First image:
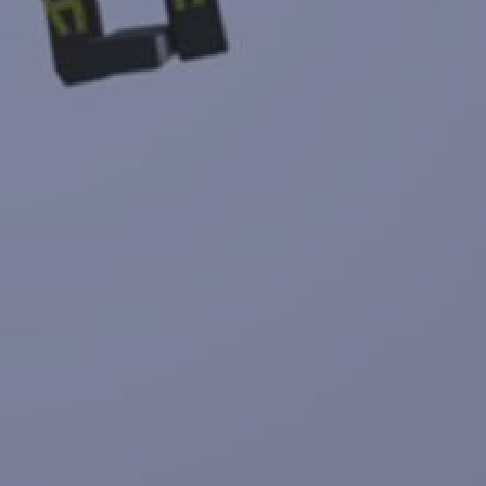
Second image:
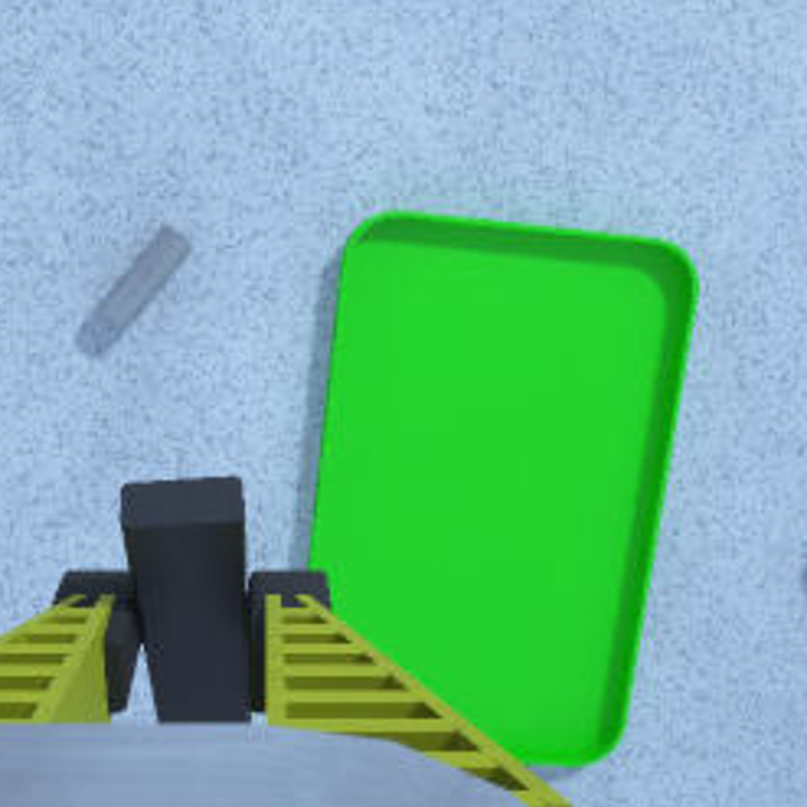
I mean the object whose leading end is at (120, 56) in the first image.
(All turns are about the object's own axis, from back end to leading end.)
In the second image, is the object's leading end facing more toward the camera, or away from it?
away

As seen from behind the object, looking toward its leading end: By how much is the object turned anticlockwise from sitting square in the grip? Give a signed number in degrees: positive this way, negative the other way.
+5
